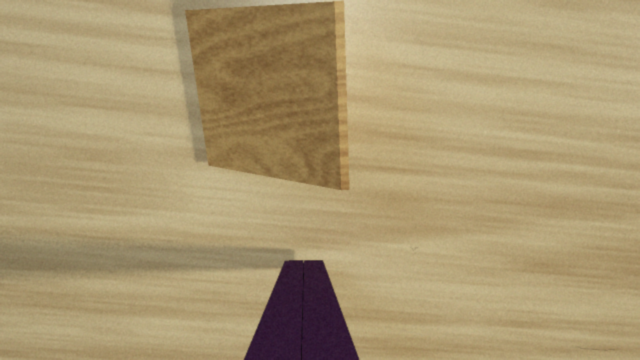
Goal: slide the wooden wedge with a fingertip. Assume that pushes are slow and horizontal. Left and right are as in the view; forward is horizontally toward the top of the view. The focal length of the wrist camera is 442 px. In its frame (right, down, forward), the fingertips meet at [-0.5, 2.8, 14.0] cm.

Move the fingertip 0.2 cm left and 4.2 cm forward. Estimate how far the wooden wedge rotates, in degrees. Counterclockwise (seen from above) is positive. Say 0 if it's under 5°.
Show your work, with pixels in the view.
The push goes from [304, 267] to [293, 139].
In the view, it goes mostly up.
The center of mass is at [286, 92].
The push's line passes through the center of mass.
Pushing up, through the center of mass, slides it with almost no turn.
Answer: 0
